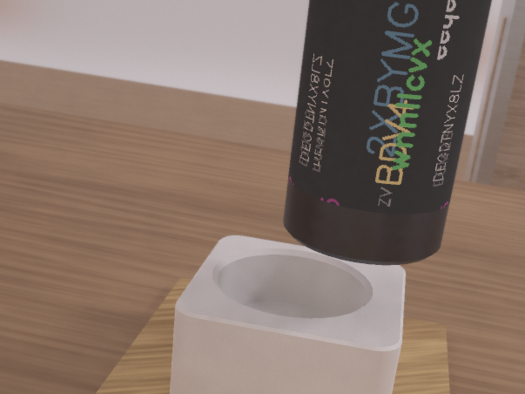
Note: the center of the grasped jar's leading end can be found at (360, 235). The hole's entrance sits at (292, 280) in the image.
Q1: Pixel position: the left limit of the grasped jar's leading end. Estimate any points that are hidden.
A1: (288, 224)

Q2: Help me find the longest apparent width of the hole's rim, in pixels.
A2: 150 px

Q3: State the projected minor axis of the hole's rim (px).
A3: 63 px

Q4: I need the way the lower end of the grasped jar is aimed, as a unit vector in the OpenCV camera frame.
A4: [-0.11, 0.91, 0.39]

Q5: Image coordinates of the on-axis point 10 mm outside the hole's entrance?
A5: (295, 255)

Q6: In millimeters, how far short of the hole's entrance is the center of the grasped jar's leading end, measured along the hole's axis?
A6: 27 mm

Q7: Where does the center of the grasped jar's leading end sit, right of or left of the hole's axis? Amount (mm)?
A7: Right, 22 mm

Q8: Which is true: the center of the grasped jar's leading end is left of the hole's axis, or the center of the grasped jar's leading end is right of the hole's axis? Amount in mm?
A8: Right, 22 mm

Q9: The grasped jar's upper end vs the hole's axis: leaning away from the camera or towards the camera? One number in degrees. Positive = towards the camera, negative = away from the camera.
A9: 0

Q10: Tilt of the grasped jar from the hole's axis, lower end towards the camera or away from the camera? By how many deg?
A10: 0 degrees

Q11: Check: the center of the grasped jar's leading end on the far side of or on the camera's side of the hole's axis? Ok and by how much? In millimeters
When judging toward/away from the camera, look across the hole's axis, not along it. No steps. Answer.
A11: Camera's side, 13 mm
